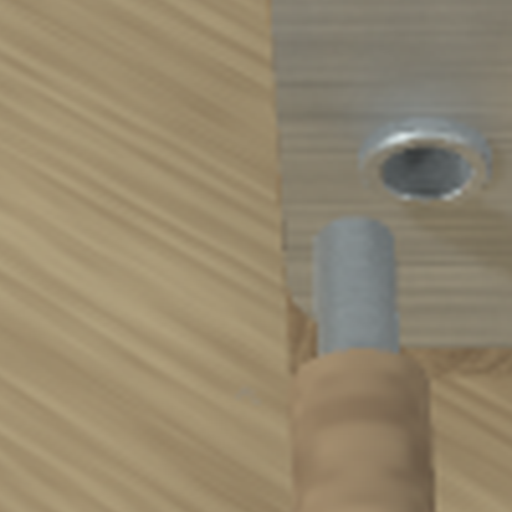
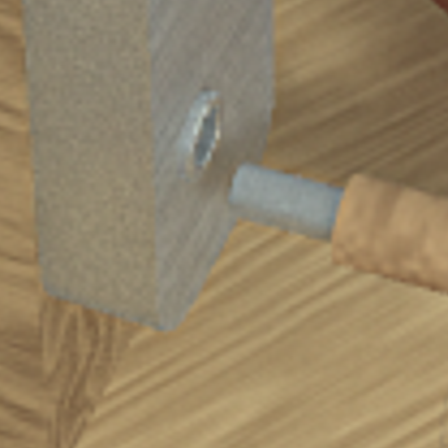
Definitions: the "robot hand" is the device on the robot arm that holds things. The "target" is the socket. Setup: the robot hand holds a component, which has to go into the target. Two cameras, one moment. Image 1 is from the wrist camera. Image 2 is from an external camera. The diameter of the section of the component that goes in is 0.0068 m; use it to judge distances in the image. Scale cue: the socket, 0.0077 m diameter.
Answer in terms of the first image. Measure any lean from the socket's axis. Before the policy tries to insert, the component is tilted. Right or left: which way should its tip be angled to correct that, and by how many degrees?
Right, 2.0 degrees

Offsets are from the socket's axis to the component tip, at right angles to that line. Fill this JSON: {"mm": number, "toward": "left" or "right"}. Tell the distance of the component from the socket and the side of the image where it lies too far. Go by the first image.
{"mm": 6.1, "toward": "left"}

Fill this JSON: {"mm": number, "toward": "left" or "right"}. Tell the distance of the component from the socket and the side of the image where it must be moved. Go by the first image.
{"mm": 6.1, "toward": "right"}

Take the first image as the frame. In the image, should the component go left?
No
